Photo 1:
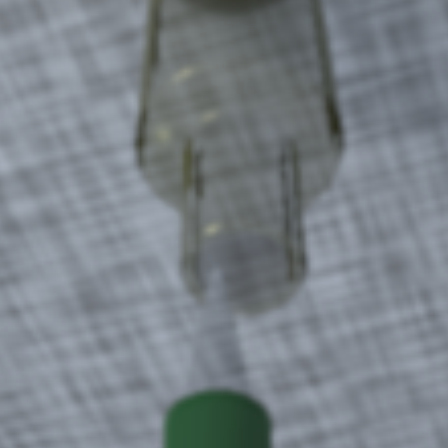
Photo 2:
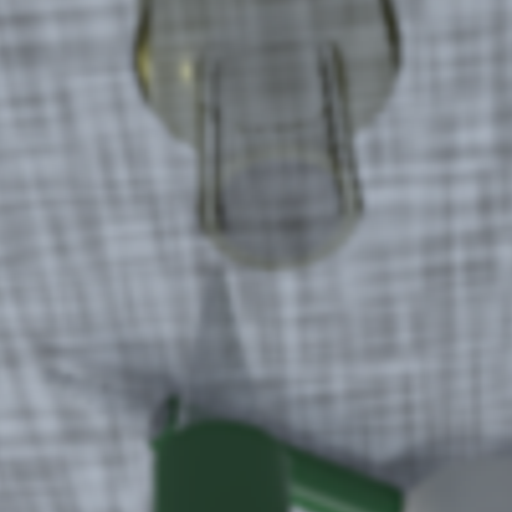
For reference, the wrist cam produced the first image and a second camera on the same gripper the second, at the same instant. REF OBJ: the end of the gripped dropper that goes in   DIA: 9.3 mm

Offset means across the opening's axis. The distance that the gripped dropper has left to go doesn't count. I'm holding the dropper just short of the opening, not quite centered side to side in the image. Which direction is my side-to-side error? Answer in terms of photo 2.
Leftward.
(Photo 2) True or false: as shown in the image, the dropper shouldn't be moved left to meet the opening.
True
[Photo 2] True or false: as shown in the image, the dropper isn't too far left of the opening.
False
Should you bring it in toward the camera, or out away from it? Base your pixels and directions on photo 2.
In toward the camera
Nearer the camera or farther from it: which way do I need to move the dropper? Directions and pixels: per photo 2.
Nearer the camera.
